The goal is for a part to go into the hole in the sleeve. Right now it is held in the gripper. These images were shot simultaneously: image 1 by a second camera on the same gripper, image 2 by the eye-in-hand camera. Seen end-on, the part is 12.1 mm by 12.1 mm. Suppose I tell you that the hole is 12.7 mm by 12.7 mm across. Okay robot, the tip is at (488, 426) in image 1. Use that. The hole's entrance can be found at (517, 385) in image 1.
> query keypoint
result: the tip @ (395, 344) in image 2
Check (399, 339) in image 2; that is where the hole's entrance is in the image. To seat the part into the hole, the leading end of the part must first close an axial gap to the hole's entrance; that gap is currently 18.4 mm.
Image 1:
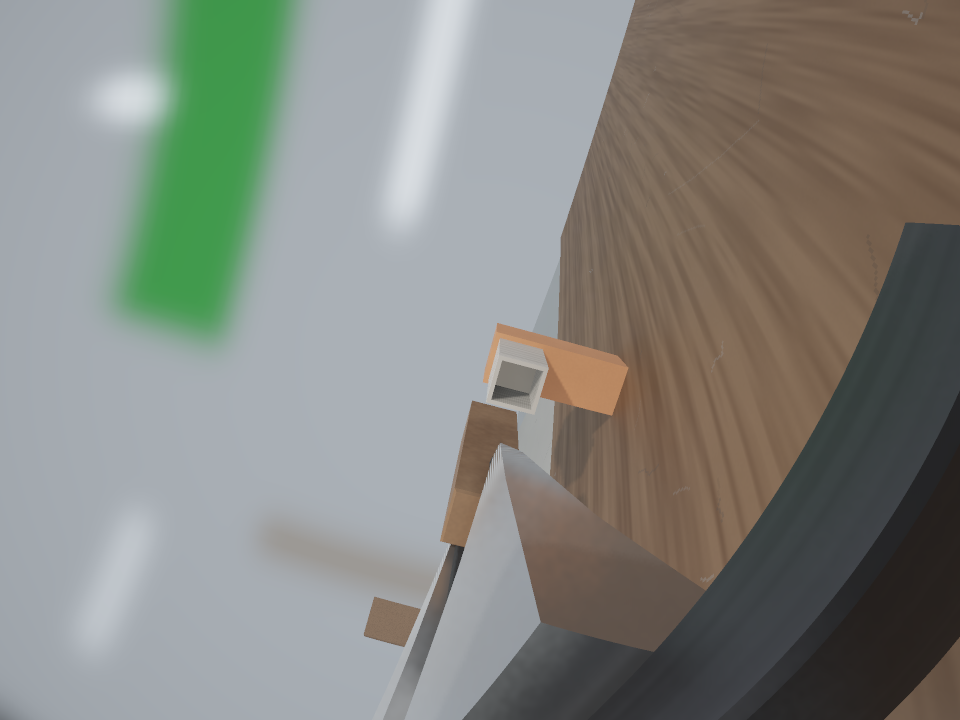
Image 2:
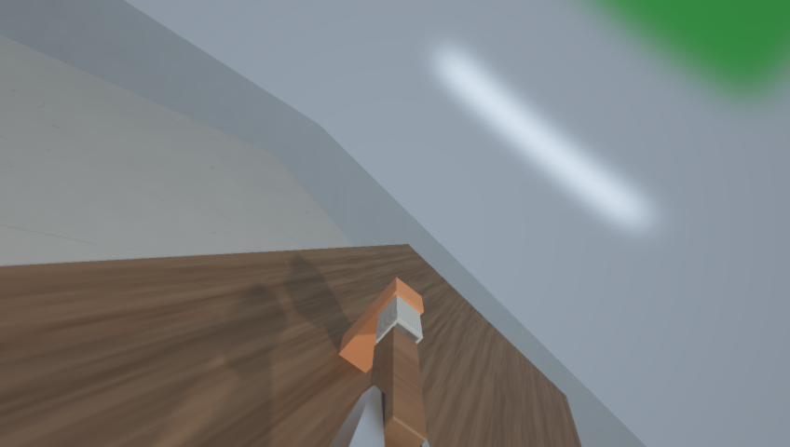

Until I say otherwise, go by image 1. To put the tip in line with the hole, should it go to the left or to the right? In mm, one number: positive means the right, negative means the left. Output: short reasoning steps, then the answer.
Tip at (488, 426), hole at (517, 385)
Gap along the axis ≈ 18.4 mm
Pushed straight in, it lands at (490, 403)
Its miss has a component of 26.2 px to the left
Scale that way ≈ 3.32 px/mm
Offset = 26.2 / 3.32 = 7.9 mm
Answer: 7.9
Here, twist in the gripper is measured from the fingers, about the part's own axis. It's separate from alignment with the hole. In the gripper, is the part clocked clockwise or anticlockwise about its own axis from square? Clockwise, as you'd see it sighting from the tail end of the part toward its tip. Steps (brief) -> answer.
Across its tip, its midline runs from (468, 420) to (508, 431)
Square in the fingers, that would run from (469, 417) to (507, 434)
So it's rolled about 9° anticlockwise
Answer: Anticlockwise
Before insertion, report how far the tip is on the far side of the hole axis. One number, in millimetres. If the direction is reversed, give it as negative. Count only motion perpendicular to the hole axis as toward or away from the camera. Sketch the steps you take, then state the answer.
Image 1: tip at (488, 426), hole at (517, 385)
Image 2: tip at (395, 344), hole at (399, 339)
Let g be the gap along the axis, d the offset away from image 1's camera, and s the offset to the right in image 1
s ≈ -7.9 mm
In image 1 it looks 10.3 mm out along the axis: 0.3 g + 0.95 d + 0.09 s = 10.3
In image 2 it looks 1.6 mm out along the axis: 0.53 g - 0.38 d + 0.76 s = 1.6
Solving: g = 18.5 mm, d = 5.8 mm
Answer: 5.8
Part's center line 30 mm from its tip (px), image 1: (483, 479)
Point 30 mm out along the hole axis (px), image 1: (519, 422)
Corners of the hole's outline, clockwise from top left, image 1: (502, 360), (543, 371), (531, 410), (491, 399)
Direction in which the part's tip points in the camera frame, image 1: [0.05, -0.25, 0.97]
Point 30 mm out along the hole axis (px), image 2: (400, 384)
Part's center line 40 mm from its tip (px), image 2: (395, 421)
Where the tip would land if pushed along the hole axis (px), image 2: (395, 321)
